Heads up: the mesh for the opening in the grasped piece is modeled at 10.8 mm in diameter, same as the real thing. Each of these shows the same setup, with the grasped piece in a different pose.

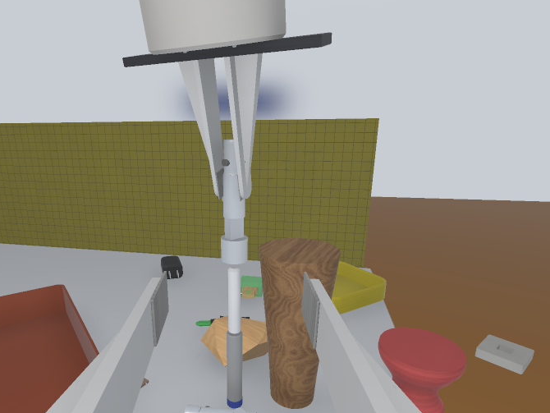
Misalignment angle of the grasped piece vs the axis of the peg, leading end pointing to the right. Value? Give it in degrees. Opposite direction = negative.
0.0
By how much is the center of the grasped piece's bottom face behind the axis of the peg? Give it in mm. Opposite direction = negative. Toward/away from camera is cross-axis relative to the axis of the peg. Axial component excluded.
0.0
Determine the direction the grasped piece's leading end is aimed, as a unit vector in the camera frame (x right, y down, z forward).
[0.01, 0.96, 0.29]

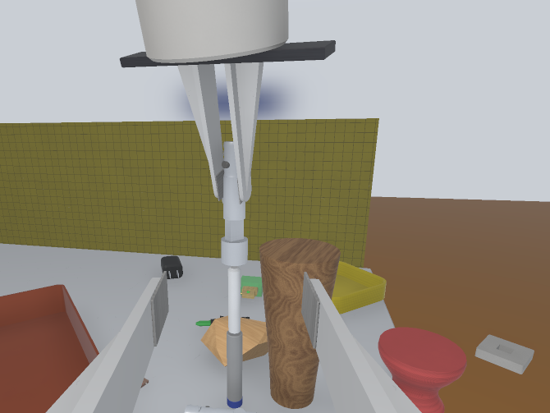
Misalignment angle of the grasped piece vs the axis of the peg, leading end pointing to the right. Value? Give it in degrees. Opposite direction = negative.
0.0
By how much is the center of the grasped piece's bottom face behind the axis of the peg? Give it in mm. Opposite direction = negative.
0.2
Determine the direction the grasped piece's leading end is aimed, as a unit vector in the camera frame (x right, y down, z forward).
[0.01, 0.96, 0.29]

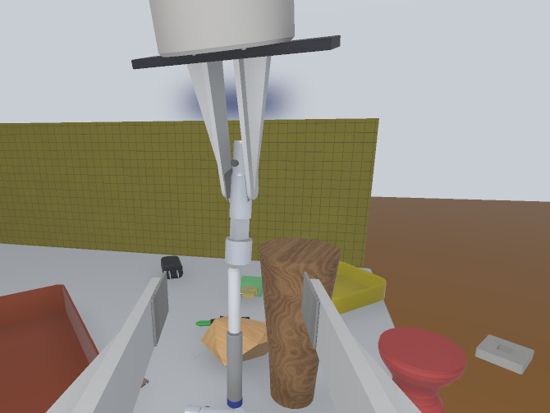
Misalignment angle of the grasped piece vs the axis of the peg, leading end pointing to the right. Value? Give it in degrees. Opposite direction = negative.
-2.8
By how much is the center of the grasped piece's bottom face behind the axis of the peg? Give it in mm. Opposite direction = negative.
-1.2
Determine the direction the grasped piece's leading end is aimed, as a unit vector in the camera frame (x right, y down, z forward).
[-0.04, 0.97, 0.23]

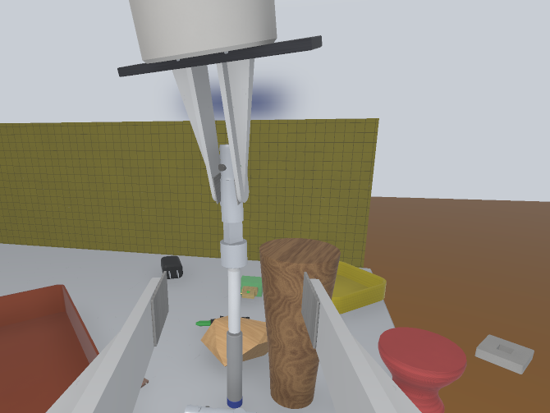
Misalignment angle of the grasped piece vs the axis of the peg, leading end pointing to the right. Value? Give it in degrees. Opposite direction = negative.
1.9
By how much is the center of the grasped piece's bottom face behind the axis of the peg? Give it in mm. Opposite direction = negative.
0.0
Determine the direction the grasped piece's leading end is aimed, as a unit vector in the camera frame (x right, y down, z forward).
[0.04, 0.96, 0.27]

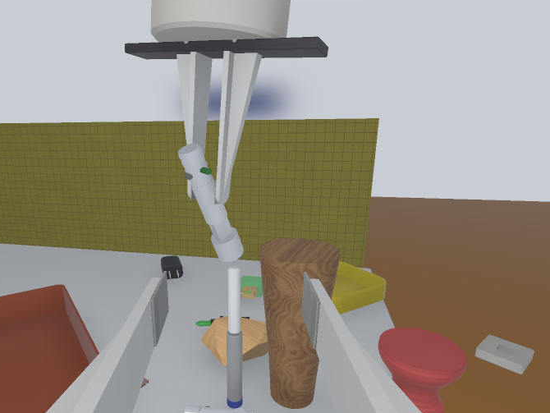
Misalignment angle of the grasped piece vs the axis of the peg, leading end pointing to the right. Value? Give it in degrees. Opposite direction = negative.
17.1
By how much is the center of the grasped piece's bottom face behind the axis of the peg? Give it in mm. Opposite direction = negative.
1.1
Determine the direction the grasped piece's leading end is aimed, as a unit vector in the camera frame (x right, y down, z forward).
[0.31, 0.76, 0.57]

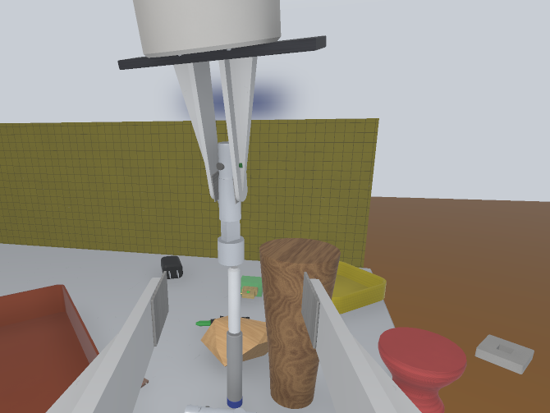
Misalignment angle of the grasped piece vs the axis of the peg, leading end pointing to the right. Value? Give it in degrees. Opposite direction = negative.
0.9
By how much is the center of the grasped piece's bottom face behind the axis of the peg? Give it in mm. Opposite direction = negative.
2.5
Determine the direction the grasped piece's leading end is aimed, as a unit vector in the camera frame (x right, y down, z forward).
[0.03, 0.93, 0.36]

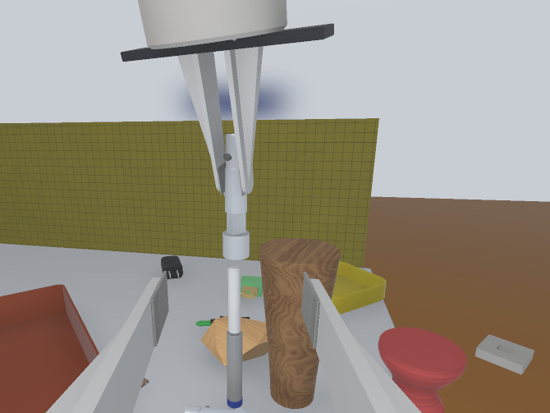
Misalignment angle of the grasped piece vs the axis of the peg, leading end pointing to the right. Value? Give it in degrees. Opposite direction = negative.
0.0
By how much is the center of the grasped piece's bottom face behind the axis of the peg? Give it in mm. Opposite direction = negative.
-1.0
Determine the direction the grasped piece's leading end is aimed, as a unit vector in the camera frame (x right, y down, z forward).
[0.01, 0.96, 0.29]

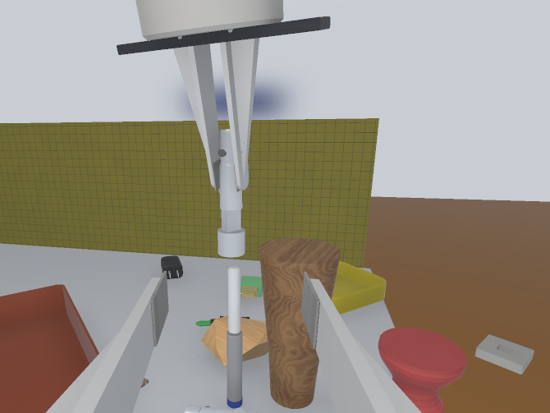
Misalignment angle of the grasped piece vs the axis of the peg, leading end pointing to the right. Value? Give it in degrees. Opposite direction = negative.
0.0
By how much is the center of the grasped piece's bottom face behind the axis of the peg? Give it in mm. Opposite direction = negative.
-3.7
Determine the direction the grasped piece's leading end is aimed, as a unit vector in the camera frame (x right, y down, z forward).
[0.01, 0.96, 0.29]
